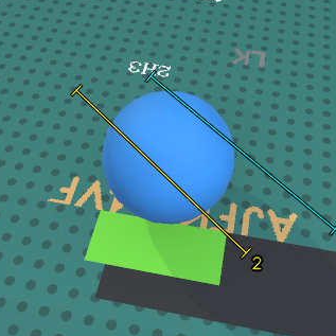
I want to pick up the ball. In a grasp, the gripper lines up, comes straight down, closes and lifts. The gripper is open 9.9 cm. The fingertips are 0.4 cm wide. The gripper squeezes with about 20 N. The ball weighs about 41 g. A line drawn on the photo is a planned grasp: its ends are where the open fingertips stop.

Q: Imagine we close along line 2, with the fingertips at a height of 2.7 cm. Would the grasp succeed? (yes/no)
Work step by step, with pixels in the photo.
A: Open fingertips: (76, 90) and (246, 252)
Way in: clear.
The fingers overlap it by 2.3 cm from their tips.
Width at the pads: 4.8 cm
Once gripped, the pads press on it about 15° from head-on.
Weight: about 41 g
Center of mass: (168, 156), 0.8 cm horizontally from the middle of where it's gripped
The pads can hold that.
Answer: yes
